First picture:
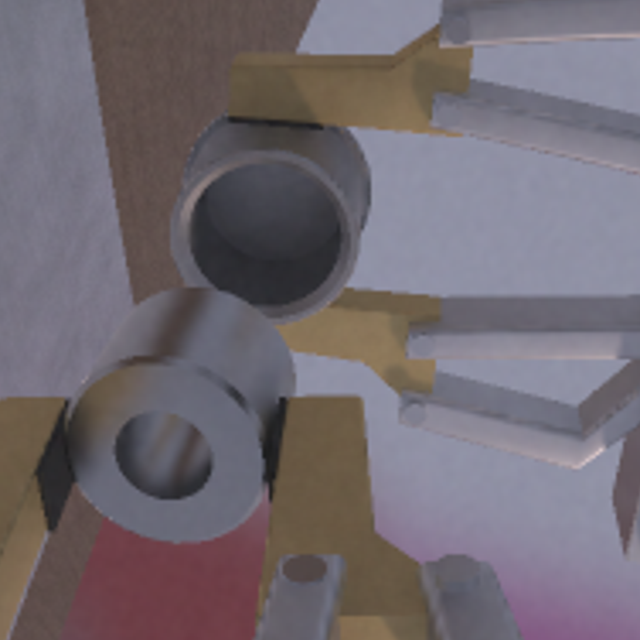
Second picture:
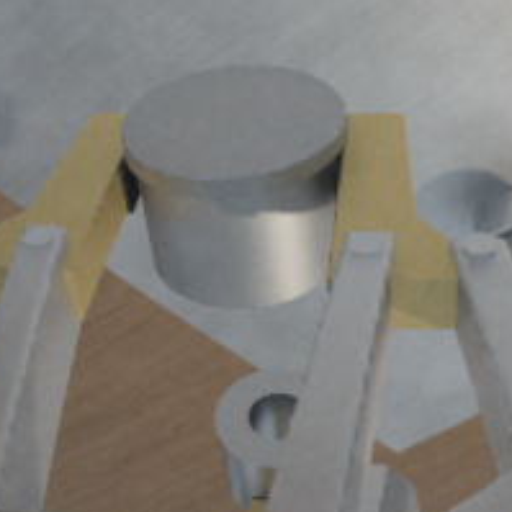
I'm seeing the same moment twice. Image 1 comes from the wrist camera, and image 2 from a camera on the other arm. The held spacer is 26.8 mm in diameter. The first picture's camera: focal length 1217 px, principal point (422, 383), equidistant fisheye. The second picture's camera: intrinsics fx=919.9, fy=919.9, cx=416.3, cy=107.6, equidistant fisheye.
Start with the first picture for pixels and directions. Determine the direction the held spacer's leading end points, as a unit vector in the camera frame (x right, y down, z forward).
[0.05, -0.45, 0.89]

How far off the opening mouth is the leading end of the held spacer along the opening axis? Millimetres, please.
48.6 mm

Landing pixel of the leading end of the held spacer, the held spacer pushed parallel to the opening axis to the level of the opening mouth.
(241, 240)

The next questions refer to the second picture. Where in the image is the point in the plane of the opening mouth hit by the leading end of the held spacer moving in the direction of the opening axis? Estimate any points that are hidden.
(252, 233)

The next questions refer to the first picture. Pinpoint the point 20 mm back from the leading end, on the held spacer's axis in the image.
(167, 448)

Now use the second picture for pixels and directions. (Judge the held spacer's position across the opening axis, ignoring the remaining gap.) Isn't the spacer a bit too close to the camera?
No

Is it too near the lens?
No

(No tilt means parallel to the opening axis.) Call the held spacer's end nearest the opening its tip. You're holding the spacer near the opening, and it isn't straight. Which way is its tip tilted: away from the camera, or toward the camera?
toward

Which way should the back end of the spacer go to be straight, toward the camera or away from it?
Toward the camera, by 5°.

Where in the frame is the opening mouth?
(248, 247)

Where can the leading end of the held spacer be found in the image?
(277, 416)

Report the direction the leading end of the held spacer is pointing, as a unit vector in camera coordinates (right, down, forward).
[0.04, -0.83, -0.55]

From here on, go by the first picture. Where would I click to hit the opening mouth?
(263, 240)

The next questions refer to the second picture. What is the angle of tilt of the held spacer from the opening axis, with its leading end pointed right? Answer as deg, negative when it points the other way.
1

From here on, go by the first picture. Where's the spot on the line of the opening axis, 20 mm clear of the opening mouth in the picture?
(251, 289)

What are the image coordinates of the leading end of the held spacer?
(201, 376)

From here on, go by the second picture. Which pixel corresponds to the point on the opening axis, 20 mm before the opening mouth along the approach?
(259, 330)
